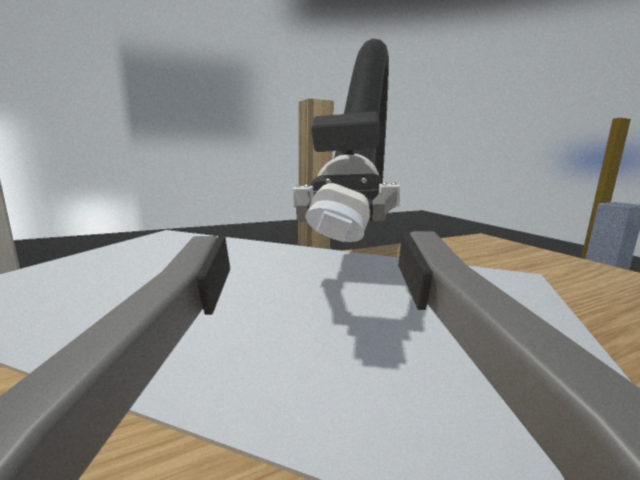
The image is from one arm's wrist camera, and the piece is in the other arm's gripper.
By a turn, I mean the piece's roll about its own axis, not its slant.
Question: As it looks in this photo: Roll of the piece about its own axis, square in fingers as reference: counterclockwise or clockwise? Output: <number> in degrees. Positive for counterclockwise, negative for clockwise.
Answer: -22
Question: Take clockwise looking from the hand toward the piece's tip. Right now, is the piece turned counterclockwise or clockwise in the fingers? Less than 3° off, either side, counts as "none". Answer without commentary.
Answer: Counterclockwise
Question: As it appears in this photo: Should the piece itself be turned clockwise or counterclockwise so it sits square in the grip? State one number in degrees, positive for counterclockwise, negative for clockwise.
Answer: 22
